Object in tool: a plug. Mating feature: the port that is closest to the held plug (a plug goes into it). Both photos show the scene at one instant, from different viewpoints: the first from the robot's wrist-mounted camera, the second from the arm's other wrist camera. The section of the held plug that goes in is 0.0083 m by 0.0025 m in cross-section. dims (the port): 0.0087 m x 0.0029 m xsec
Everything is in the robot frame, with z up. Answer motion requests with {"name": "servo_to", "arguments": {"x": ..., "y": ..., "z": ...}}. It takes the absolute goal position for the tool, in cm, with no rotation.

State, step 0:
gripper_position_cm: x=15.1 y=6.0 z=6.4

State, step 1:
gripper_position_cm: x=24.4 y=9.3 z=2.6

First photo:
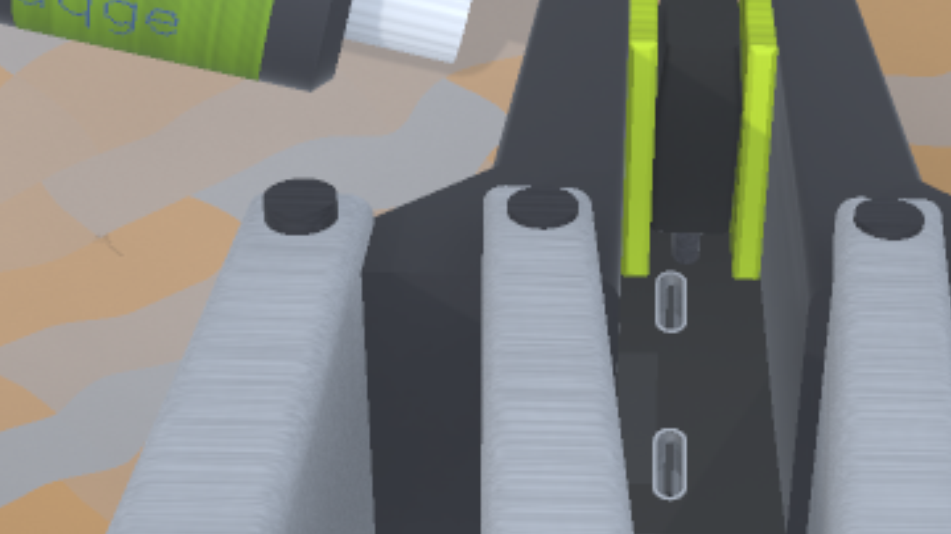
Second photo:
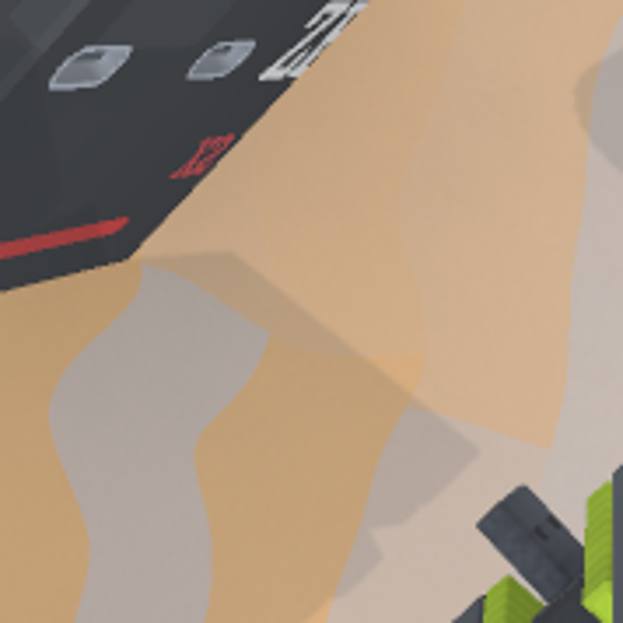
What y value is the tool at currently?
9.3 cm
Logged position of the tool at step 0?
x=15.1 y=6.0 z=6.4
